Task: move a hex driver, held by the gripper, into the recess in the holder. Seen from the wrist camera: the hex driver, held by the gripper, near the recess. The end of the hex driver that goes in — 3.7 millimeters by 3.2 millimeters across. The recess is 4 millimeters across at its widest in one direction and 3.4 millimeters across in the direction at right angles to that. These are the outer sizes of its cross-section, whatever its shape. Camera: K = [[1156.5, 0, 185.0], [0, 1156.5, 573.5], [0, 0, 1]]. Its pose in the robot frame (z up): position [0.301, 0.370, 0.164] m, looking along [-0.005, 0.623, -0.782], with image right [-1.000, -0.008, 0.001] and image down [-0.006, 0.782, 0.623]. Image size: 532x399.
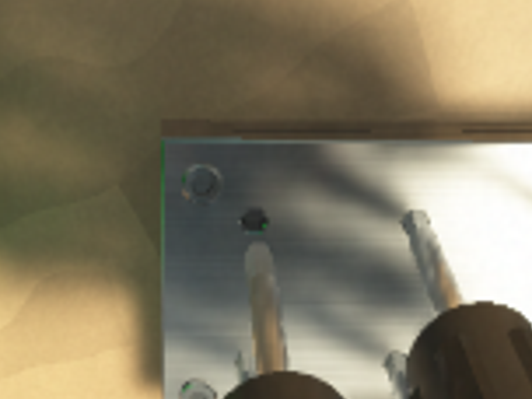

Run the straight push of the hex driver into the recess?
Yes. It's lined up and straight, so guide it straight in.

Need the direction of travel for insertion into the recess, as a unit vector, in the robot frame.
[0.00, 0.00, -1.00]

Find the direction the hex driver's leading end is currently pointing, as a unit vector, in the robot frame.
[0.00, 0.00, -1.00]

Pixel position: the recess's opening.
(254, 221)

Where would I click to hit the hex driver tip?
(258, 254)

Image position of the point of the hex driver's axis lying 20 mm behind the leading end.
(267, 324)

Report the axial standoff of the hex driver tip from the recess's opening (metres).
0.0112

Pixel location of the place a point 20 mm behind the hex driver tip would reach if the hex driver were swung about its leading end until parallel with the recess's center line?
(266, 324)

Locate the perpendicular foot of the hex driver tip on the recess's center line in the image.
(258, 254)

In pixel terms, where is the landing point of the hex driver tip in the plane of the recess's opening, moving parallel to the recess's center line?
(254, 221)
